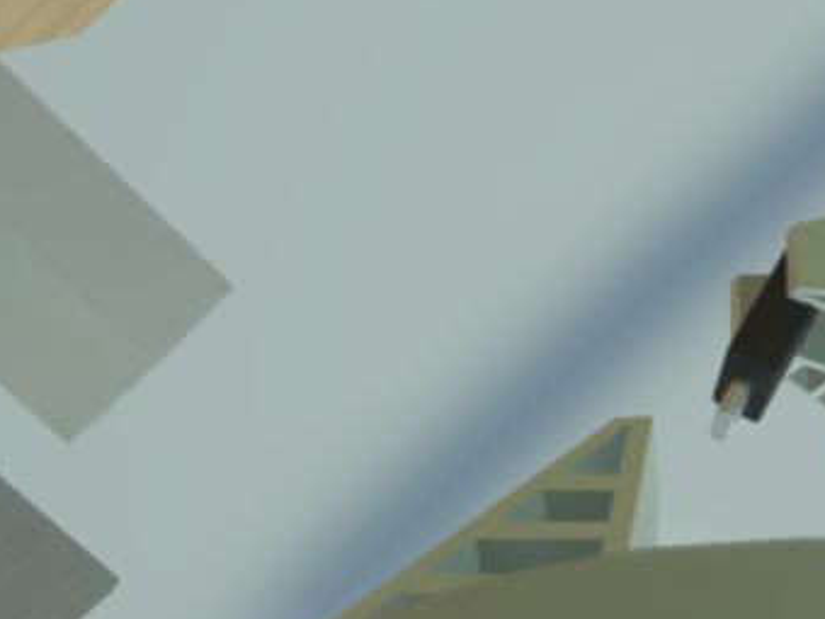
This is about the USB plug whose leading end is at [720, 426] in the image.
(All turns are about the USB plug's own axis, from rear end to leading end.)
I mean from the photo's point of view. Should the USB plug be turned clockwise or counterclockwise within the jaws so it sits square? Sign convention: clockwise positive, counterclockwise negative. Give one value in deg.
17.7
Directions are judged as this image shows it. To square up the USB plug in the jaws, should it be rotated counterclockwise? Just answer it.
No
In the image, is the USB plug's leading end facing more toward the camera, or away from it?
Toward
